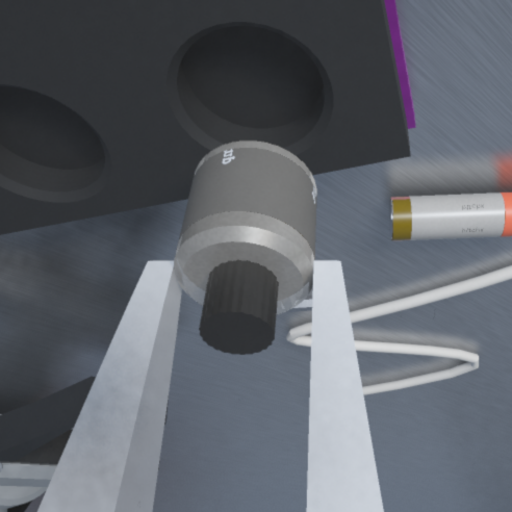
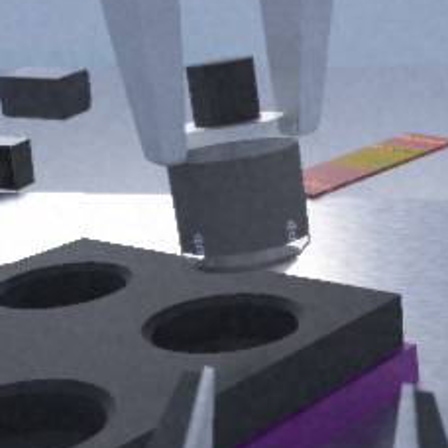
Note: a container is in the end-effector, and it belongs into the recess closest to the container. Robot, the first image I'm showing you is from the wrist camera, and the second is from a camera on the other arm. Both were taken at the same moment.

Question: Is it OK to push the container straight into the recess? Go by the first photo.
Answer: Not yet. Tilt the container's tail end 4 degrees farther from the camera, pivoting on its leading end. Shift the container 0.0033 m left and 0.0098 m closer to the camera. Then push it straight in.
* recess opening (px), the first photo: [251, 100]
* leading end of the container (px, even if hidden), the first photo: [256, 186]
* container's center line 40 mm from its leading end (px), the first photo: [237, 331]
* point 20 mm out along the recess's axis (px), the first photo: [243, 162]
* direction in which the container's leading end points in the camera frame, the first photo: [0.00, -0.78, 0.62]
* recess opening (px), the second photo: [223, 321]
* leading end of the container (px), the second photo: [247, 258]
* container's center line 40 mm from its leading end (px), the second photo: [219, 64]
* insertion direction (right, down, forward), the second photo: [0.10, 0.93, 0.36]
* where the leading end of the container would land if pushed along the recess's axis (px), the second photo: [254, 331]
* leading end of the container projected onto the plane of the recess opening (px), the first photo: [261, 136]

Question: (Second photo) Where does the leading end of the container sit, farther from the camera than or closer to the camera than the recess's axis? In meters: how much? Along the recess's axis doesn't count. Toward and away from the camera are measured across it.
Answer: closer, 0.0080 m

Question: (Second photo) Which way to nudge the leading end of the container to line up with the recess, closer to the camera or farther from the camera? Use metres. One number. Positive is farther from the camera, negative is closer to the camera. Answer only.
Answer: +0.0080
